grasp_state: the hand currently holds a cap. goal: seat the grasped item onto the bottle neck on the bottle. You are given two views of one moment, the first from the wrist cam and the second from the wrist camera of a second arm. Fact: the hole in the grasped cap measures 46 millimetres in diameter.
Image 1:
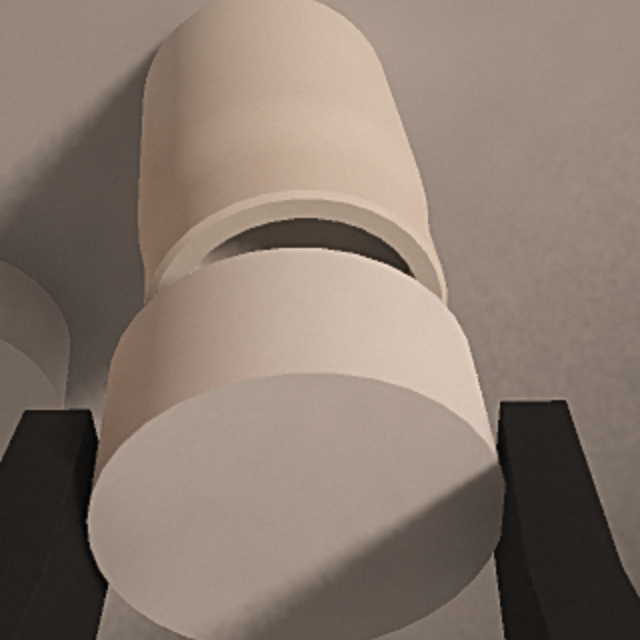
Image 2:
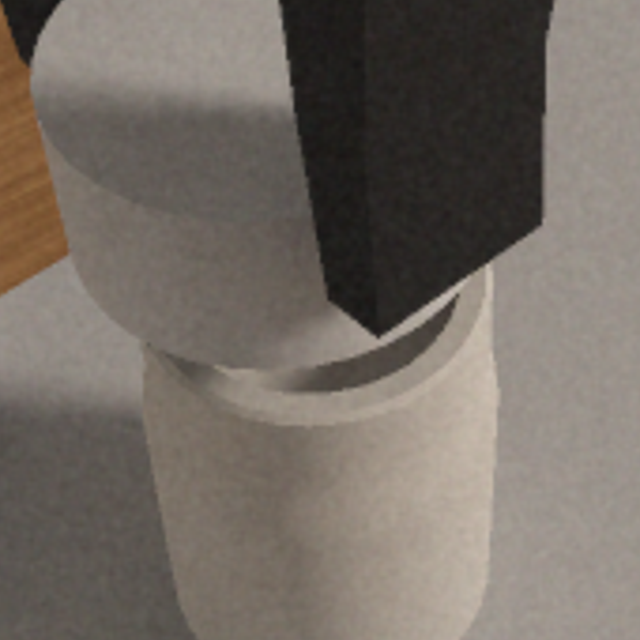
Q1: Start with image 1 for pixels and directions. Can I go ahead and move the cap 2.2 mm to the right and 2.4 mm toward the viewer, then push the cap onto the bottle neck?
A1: Not yet. Tilt the cap's rear end 3 deg to the right, pivoting on its leading end. Then make that move, and slide it straight on.
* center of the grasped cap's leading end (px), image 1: (294, 395)
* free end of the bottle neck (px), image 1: (299, 322)
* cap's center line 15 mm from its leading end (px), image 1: (299, 476)
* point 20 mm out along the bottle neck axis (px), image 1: (313, 418)
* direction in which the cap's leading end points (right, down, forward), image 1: [-0.11, -0.61, 0.78]
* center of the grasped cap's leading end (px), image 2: (280, 206)
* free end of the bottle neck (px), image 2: (313, 274)
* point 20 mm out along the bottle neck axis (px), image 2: (306, 162)
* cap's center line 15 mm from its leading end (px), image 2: (269, 113)
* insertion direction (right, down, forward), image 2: [0.00, 0.63, 0.78]
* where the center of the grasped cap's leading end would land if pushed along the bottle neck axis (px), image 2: (286, 275)
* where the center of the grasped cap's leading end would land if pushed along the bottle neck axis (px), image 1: (286, 337)
